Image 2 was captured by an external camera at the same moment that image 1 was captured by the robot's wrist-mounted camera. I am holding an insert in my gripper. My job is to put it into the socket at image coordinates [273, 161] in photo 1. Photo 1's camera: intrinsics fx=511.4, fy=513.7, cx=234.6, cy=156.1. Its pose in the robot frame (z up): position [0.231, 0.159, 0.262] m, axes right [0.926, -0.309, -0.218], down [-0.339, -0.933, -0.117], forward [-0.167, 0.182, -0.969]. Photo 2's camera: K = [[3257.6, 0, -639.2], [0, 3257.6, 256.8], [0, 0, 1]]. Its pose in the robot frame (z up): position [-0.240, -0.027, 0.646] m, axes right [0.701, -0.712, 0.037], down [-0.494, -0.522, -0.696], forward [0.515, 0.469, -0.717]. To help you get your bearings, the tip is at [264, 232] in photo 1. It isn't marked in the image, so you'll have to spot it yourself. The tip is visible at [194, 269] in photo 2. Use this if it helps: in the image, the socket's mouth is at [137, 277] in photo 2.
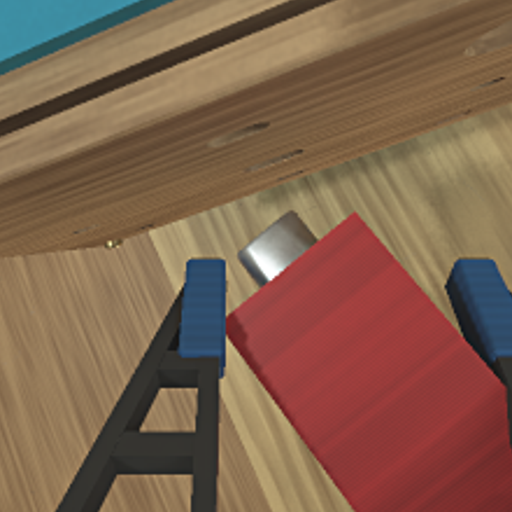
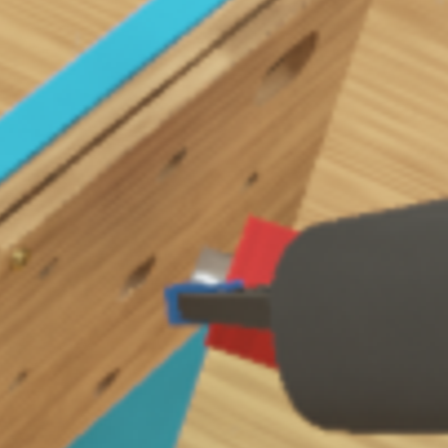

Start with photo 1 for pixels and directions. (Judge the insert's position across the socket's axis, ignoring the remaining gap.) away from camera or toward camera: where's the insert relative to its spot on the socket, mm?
toward camera, 14 mm

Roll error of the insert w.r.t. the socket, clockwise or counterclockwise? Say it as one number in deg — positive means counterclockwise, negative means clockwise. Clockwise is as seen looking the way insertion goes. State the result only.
-2.1

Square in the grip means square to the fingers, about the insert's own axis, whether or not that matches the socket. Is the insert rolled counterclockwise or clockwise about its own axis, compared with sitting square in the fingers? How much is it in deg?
13.8° counterclockwise

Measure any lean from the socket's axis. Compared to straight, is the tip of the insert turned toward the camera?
No

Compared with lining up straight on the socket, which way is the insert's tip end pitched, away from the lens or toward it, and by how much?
Away from the lens, 2.7°

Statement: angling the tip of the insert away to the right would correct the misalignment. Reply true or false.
true

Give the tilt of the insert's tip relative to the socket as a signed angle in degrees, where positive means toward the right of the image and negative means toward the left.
-20.4°
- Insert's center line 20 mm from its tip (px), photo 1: [344, 334]
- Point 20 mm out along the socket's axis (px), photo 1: [307, 261]
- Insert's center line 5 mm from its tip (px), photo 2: [218, 277]
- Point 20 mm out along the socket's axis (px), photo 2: [218, 328]
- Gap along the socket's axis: 13 mm
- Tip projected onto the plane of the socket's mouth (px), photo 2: [142, 237]
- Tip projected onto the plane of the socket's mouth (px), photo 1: [239, 159]

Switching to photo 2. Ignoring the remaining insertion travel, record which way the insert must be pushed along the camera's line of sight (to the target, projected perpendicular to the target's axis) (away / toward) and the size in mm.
Away, 13 mm

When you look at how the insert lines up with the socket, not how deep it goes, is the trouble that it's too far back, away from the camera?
No
